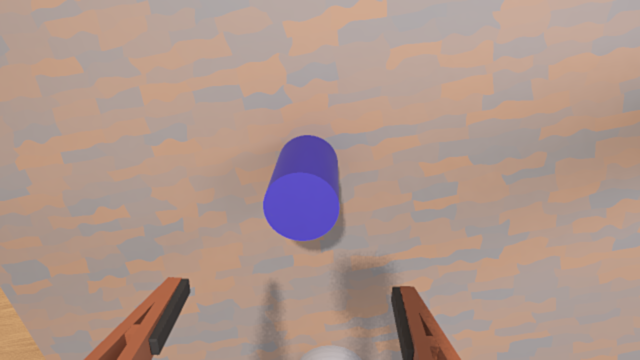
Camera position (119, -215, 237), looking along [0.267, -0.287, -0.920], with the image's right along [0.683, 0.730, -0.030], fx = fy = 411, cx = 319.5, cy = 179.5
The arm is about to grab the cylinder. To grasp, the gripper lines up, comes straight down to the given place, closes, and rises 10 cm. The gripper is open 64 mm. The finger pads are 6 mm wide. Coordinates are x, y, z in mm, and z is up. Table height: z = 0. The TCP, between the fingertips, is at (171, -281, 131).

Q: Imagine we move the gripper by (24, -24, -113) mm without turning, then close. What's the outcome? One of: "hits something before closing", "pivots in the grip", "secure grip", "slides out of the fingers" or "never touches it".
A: never touches it

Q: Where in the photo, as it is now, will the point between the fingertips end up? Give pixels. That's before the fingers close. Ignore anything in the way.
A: (307, 215)

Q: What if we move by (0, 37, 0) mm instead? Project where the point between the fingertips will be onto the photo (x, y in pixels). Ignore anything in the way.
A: (381, 218)

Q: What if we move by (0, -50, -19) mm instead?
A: (205, 326)
